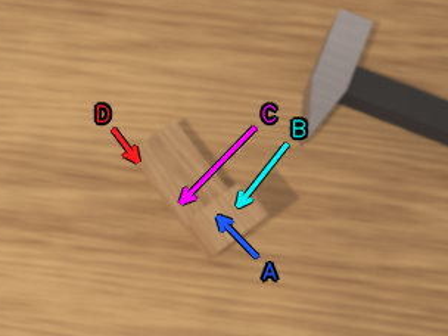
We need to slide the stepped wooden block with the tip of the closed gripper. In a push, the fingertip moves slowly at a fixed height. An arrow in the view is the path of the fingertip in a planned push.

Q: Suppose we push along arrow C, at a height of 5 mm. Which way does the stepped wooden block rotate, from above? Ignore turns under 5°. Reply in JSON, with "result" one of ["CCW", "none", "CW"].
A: {"result": "CCW"}
